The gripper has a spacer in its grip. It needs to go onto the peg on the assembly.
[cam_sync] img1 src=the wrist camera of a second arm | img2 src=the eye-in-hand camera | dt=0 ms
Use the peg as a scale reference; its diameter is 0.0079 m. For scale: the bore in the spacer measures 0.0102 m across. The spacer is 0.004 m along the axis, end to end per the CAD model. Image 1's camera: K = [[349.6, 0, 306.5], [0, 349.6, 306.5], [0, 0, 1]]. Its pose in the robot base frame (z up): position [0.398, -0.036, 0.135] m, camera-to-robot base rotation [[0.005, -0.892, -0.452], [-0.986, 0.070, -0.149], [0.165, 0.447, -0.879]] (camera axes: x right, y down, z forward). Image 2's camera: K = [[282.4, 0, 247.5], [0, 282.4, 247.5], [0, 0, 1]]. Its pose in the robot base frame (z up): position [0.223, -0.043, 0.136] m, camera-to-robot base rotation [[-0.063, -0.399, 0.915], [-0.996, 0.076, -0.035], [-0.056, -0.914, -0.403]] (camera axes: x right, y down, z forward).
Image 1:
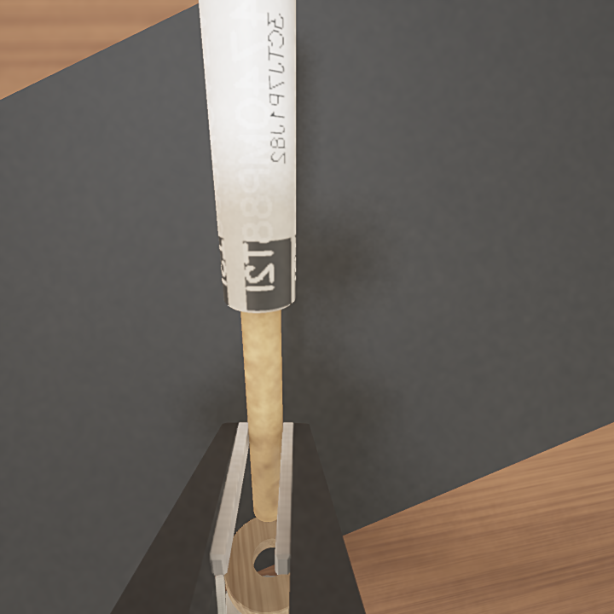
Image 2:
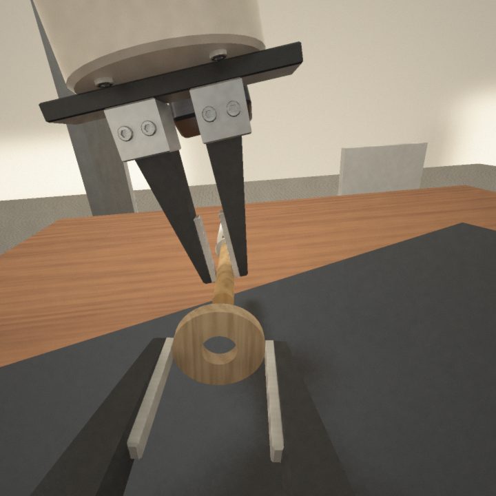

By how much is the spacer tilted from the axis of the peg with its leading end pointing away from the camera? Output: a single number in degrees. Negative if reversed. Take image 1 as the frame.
-3

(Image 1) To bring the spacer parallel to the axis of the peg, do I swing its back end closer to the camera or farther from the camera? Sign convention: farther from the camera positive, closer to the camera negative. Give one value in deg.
-3
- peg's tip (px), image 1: (269, 507)
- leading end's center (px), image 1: (270, 557)
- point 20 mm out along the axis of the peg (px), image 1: (271, 557)
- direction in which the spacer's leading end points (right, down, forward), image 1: [0.01, -0.90, -0.44]
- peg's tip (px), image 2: (223, 302)
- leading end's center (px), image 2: (219, 340)
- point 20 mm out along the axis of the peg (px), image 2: (220, 336)
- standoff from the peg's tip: 20.7 mm
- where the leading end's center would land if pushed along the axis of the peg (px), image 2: (223, 304)
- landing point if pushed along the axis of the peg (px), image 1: (268, 505)
